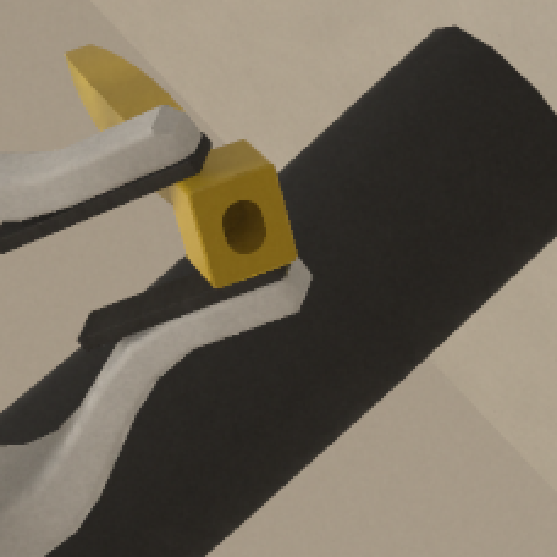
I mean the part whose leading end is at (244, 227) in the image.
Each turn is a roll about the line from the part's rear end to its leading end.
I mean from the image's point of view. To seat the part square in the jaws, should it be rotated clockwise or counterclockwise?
counterclockwise

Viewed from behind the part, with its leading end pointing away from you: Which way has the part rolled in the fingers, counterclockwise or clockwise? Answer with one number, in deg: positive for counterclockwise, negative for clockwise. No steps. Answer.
22

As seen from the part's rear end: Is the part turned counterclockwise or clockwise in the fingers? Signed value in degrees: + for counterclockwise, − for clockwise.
22

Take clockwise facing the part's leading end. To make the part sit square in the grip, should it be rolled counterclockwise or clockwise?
counterclockwise
